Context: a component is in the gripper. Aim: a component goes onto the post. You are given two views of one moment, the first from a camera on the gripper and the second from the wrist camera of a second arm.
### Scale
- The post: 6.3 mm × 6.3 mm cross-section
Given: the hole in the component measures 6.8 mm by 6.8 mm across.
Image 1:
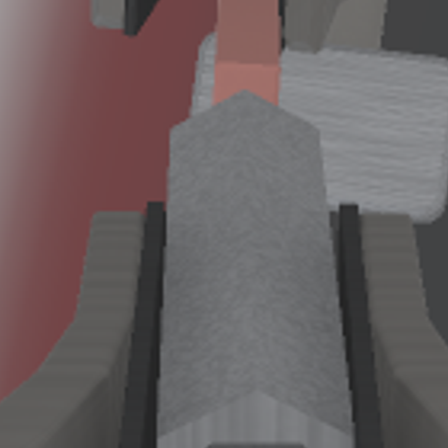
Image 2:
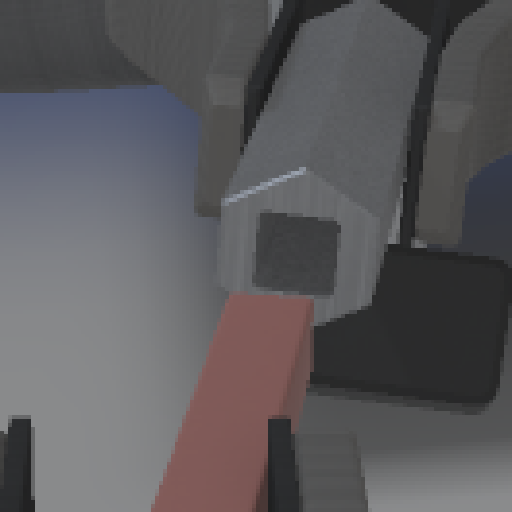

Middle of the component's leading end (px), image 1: (244, 165)
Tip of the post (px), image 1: (246, 96)
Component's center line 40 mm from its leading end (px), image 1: (253, 409)
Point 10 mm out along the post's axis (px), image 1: (245, 137)
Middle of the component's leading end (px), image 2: (296, 254)
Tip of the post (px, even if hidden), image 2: (270, 332)
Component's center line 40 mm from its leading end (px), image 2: (351, 98)
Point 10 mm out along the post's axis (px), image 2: (286, 282)
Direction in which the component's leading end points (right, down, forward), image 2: [-0.19, 0.48, -0.86]
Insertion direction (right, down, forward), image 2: [-0.17, 0.47, -0.87]
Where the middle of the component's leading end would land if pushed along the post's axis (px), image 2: (268, 344)
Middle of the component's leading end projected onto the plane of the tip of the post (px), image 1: (245, 87)

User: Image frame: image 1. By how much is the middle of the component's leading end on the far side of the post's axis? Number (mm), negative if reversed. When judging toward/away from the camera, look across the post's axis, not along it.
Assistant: -1

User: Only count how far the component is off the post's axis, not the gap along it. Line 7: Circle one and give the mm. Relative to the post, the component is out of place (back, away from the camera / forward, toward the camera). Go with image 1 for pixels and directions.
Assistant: Forward, toward the camera, 1 mm

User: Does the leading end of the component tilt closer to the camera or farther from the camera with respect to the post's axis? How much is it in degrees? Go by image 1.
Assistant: Closer, 1 deg

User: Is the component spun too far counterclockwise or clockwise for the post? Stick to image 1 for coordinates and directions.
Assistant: Counterclockwise

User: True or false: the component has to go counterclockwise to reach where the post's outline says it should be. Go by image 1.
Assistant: False.

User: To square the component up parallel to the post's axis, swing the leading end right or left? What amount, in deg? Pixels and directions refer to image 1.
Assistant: Right, 1 deg

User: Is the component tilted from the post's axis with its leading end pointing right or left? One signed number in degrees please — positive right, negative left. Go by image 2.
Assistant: -1
